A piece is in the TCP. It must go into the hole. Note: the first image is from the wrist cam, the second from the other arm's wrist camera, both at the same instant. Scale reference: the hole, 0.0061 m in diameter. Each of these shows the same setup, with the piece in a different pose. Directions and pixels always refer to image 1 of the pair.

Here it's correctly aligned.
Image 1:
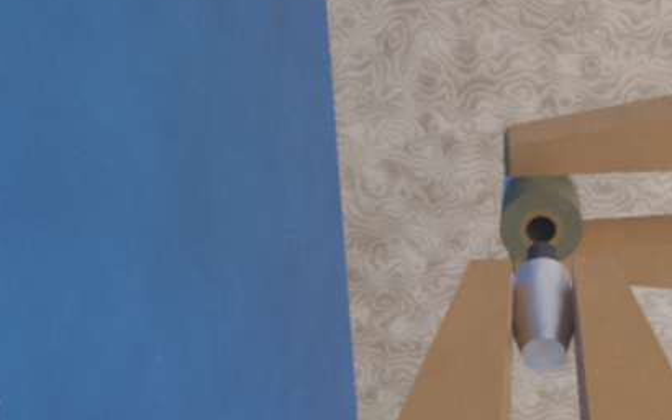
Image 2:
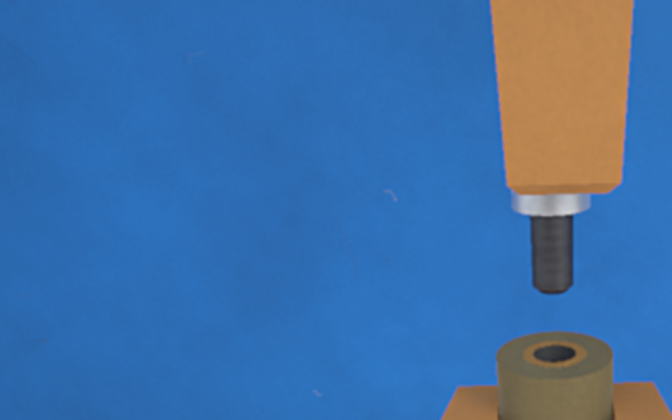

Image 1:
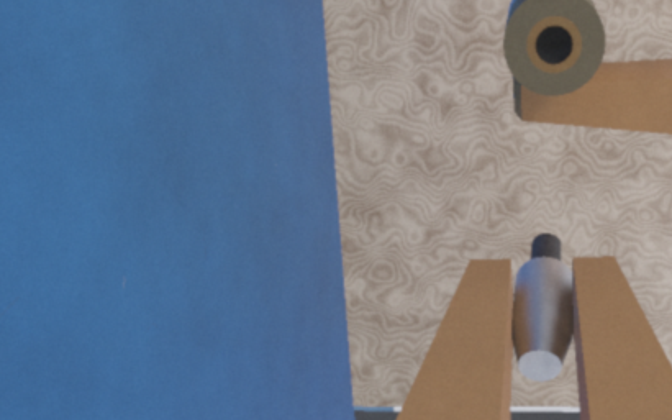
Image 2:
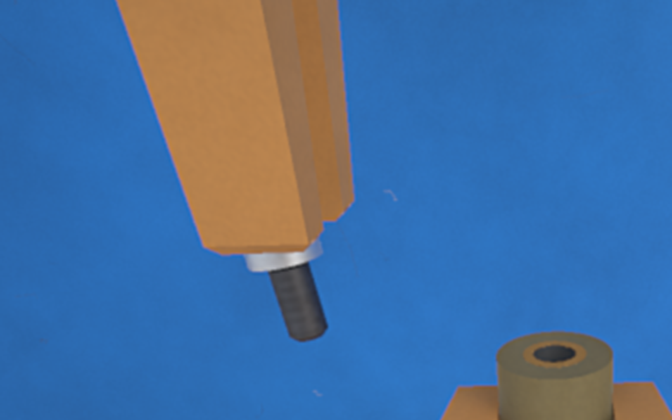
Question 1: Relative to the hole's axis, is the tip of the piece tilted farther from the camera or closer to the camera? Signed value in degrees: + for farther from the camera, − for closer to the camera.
-8
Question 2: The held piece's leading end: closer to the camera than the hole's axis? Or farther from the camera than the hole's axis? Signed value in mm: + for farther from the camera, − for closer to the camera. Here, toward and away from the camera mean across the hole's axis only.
34
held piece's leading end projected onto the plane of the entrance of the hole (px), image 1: x=546, y=235
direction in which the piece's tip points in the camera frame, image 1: [0.09, -0.63, 0.77]
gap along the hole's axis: 3 mm

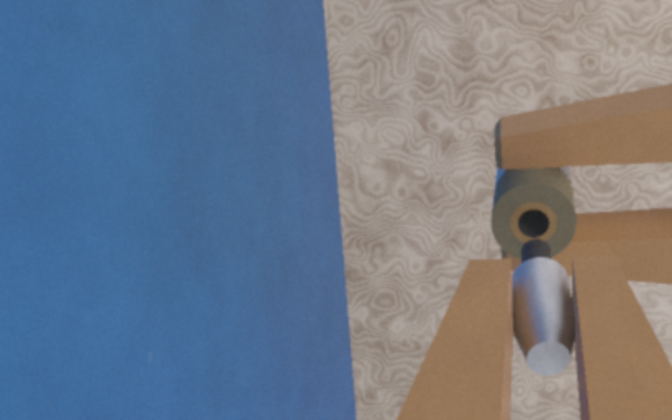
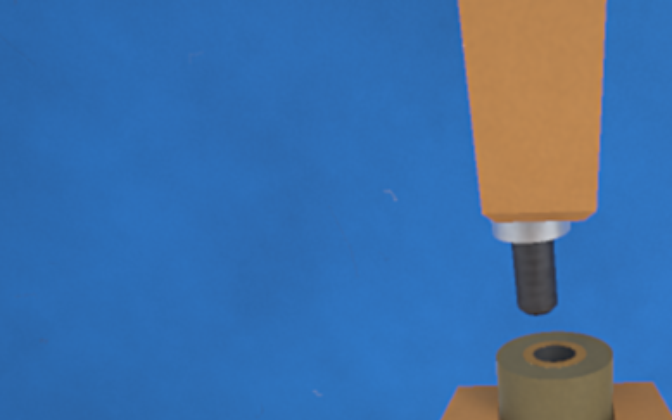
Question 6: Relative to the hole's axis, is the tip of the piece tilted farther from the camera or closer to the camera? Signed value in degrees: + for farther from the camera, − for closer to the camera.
-2
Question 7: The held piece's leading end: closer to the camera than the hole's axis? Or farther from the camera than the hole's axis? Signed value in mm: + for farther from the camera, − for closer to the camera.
2
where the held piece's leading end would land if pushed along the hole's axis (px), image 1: x=535, y=233
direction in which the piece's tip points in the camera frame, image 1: [-0.01, -0.55, 0.84]
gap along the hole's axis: 7 mm
